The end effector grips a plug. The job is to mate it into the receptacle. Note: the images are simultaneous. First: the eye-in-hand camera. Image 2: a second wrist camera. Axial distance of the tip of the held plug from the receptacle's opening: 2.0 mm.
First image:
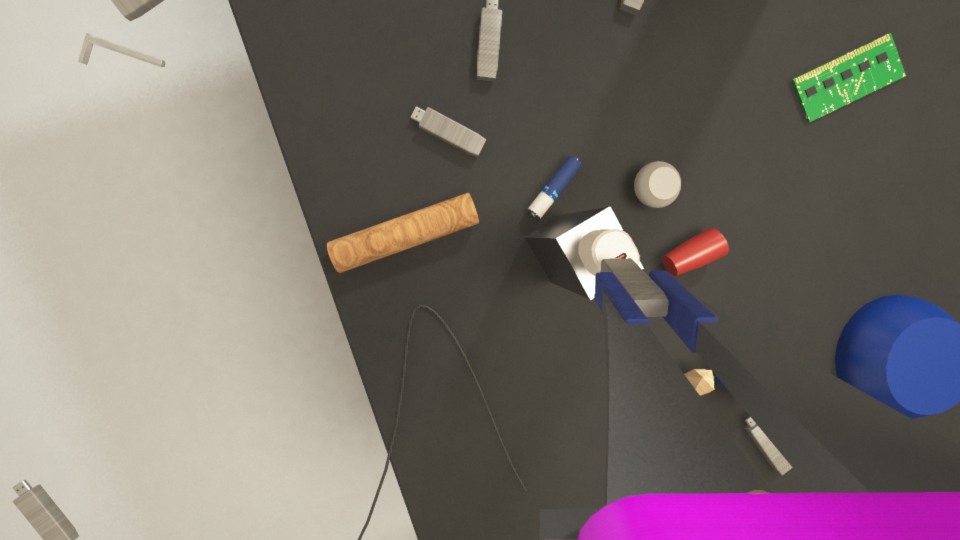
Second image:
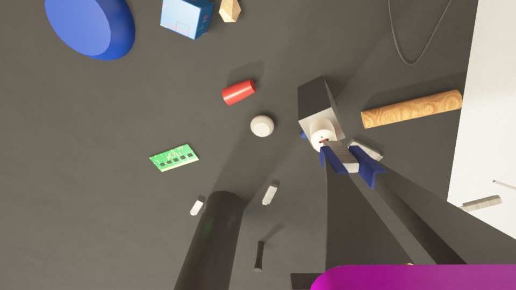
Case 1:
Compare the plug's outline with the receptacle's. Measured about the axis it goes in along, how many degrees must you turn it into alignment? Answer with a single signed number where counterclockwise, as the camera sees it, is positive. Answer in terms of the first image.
+28 degrees
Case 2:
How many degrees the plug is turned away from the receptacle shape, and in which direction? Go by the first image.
28° clockwise
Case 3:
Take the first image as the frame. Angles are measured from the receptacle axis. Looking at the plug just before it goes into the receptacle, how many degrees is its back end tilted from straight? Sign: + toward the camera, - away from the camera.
+4°
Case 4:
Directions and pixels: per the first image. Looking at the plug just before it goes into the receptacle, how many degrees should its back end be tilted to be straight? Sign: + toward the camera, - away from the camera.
-4°
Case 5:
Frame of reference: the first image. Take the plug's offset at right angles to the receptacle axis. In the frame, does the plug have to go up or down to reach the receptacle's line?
It has to go up in the frame.
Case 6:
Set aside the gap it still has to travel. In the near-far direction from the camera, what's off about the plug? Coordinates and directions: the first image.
It's too near the camera.
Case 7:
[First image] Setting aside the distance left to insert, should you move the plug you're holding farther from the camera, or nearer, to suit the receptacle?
Farther
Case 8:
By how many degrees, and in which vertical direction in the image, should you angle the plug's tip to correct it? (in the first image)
17° down
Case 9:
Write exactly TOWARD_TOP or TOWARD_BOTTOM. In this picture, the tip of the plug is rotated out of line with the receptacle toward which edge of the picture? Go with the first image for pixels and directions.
TOWARD_TOP
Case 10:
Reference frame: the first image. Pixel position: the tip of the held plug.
(611, 260)
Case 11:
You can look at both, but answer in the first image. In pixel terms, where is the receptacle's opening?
(618, 259)
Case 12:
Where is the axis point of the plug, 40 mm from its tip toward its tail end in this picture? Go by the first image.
(641, 297)
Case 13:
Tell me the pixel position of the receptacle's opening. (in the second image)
(323, 140)
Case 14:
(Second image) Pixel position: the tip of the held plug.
(328, 141)
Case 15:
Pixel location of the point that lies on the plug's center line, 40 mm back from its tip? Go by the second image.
(344, 162)
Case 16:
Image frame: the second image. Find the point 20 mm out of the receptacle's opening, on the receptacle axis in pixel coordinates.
(326, 155)
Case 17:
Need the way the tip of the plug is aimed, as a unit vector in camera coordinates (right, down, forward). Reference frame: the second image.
[0.03, -0.34, 0.94]
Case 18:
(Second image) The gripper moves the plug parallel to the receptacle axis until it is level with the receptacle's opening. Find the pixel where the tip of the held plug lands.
(328, 140)
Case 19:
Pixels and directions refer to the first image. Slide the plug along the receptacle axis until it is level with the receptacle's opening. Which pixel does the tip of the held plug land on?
(610, 260)
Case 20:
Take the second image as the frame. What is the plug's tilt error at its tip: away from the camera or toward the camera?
The tip is off by 14° away from the camera.
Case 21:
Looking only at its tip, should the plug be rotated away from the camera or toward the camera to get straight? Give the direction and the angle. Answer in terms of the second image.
Toward the camera, 14°
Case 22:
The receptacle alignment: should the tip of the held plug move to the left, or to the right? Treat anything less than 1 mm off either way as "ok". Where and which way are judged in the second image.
left
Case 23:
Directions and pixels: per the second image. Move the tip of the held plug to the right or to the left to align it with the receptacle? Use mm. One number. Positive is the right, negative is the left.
-3.8
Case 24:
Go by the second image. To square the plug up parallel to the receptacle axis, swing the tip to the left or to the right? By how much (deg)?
right, 10°
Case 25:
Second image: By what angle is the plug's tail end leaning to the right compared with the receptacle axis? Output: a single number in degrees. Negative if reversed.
10
